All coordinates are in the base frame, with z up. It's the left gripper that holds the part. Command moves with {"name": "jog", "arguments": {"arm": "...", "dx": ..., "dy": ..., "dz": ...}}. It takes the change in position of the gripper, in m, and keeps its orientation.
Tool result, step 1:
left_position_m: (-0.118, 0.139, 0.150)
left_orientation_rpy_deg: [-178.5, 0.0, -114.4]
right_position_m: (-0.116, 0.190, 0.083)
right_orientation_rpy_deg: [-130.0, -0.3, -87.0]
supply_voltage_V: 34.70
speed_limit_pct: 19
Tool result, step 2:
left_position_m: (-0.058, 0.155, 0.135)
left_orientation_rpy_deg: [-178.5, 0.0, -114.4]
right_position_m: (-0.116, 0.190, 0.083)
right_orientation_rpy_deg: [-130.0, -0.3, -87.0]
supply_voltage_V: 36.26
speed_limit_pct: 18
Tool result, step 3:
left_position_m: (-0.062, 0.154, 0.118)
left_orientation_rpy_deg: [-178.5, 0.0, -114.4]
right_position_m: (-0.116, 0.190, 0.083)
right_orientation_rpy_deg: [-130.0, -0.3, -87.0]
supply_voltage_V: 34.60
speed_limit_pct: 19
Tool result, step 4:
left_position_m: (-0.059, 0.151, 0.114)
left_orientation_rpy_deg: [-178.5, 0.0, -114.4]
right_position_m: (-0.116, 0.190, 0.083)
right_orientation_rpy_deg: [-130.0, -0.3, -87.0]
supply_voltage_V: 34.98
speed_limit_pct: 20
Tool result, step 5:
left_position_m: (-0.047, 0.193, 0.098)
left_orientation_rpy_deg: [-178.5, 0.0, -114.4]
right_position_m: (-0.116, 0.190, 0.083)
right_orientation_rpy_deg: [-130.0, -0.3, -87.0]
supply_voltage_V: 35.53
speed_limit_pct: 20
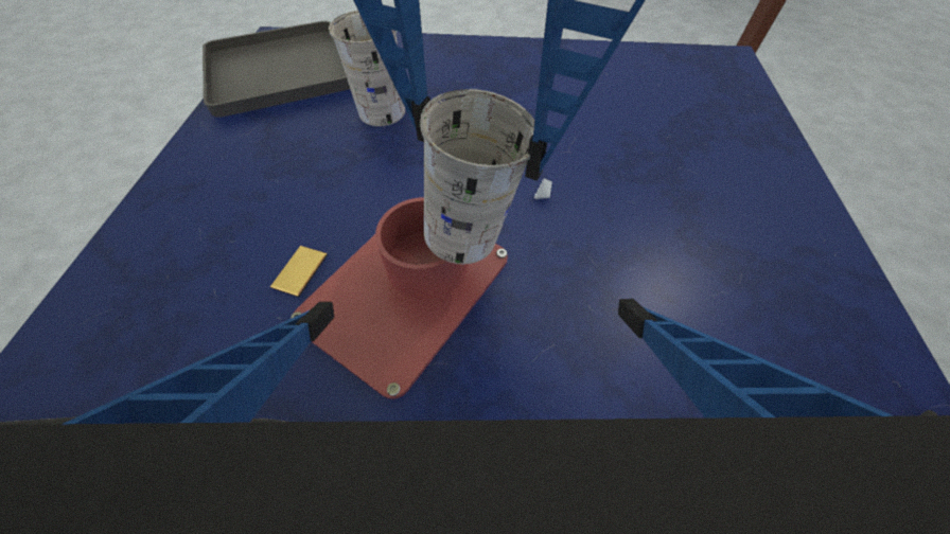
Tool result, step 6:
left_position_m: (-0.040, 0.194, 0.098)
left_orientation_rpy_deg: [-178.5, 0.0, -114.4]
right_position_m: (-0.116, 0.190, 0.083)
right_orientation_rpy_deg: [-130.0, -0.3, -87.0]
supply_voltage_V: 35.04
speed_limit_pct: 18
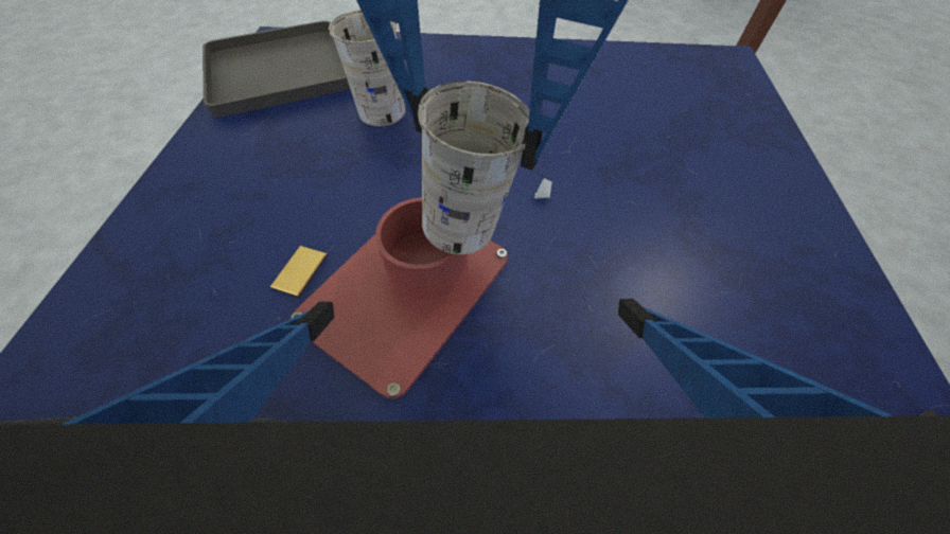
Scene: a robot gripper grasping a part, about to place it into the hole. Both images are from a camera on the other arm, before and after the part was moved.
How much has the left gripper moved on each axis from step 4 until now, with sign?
(0.019, 0.043, -0.016)
